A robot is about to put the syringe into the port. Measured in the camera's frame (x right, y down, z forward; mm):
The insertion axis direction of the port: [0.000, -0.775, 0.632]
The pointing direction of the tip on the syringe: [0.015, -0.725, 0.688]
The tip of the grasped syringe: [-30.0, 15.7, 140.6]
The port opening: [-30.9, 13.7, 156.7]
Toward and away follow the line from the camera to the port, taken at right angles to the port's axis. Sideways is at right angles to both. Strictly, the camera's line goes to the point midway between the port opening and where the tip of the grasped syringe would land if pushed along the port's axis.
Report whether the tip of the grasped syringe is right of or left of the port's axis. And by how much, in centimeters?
Left, 0.18 cm
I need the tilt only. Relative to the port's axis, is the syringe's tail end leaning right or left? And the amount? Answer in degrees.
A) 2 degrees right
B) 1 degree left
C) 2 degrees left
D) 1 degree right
C
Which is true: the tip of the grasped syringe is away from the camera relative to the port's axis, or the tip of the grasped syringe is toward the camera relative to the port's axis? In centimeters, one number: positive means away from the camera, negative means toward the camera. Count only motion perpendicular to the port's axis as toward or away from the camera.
-1.12
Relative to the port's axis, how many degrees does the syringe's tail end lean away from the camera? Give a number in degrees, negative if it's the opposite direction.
-4
